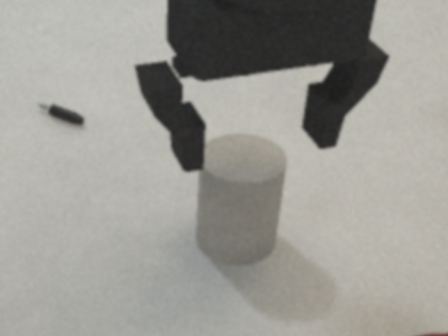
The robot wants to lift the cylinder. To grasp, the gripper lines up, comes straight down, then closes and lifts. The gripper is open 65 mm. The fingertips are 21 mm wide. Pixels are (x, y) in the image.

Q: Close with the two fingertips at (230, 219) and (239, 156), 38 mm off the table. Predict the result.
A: It's held firmly, and lifts cleanly.
